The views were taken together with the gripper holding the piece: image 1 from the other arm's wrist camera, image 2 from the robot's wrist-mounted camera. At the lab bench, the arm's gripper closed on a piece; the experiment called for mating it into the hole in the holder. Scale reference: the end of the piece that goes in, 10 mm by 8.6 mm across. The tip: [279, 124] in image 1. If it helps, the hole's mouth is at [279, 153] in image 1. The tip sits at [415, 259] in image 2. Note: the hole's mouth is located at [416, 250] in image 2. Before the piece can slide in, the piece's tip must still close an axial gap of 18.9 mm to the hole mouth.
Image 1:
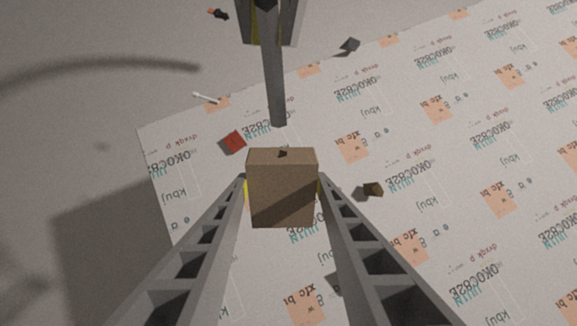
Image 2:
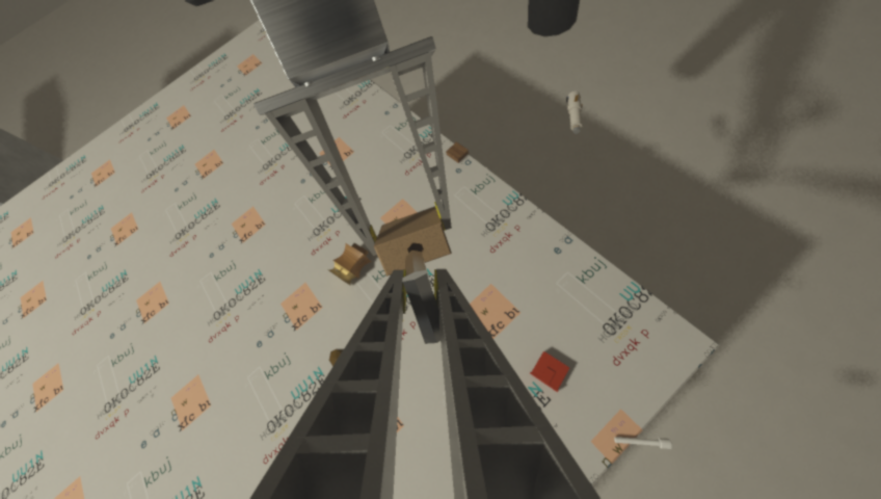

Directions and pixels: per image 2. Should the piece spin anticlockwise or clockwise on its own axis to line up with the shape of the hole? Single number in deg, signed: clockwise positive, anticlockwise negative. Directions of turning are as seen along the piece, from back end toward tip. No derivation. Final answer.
-2
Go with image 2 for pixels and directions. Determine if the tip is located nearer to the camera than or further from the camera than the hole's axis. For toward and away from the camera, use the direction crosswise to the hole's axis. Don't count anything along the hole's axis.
nearer
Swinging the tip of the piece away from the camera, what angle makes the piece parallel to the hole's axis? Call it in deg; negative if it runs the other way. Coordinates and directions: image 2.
-9
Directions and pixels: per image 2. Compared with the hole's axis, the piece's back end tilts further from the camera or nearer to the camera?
nearer
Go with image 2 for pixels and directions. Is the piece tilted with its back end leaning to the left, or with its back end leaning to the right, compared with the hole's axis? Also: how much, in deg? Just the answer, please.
right, 1°
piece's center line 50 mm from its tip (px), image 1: [267, 9]
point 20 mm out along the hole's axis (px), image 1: [278, 121]
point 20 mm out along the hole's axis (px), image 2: [416, 262]
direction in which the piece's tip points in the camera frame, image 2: [-0.09, -0.15, 0.98]
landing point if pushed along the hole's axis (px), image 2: [414, 247]
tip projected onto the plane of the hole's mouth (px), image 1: [279, 155]
